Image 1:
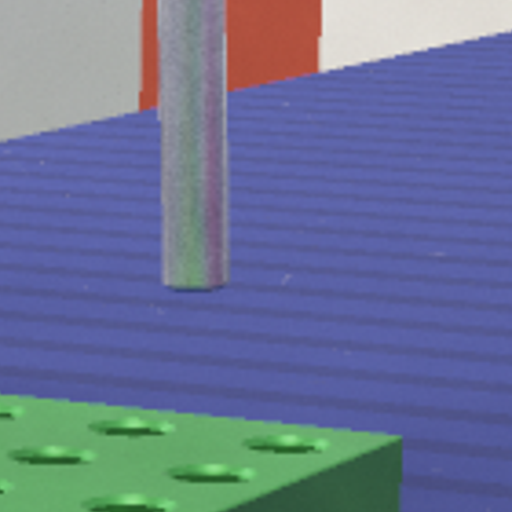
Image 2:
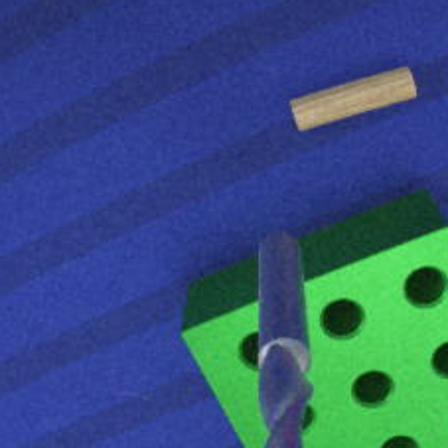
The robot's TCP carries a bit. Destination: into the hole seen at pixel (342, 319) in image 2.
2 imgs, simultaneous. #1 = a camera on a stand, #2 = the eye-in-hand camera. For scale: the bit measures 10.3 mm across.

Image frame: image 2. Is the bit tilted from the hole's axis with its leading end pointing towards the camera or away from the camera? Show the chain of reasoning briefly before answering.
If it were straight, the bit would be seen about 21° from end-on
It's seen about 25° from end-on
Its rear end leans 25 - 21 = 4° away from the camera, so its leading end points towards the camera
Answer: towards
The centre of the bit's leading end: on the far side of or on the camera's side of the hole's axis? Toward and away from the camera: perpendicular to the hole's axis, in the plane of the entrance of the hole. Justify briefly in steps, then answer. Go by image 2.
Image 2: leading end at (279, 249), hole at (342, 319)
Image 1: leading end at (196, 287), hole at (131, 427)
Let g be the gap along the axis, d the offset away from image 2's camera, and s the offset to the right in image 2
s ≈ -13.7 mm
In image 2 it looks -20.2 mm out along the axis: 0.45 g + 0.89 d + 0.06 s = -20.2
In image 1 it looks 21.8 mm out along the axis: 0.98 g - 0.14 d - 0.12 s = 21.8
Solving: g = 16.3 mm, d = -30.0 mm
Answer: camera's side
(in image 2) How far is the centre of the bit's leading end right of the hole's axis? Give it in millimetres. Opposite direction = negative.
-13.7
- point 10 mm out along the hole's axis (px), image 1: (132, 361)
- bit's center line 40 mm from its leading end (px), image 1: (191, 28)
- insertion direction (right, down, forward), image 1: [0.01, 0.96, 0.27]
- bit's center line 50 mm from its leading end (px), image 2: (284, 357)
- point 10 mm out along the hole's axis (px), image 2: (346, 336)
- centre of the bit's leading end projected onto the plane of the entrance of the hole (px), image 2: (278, 227)
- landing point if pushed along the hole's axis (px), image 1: (194, 390)
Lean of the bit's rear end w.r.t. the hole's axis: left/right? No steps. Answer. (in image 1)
left
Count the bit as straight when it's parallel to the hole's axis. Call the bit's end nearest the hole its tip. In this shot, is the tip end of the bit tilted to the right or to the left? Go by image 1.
It's tilted to the right.
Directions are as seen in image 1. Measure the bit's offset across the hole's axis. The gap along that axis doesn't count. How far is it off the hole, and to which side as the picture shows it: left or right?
9.4 mm to the right
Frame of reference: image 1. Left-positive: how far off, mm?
-9.4 mm
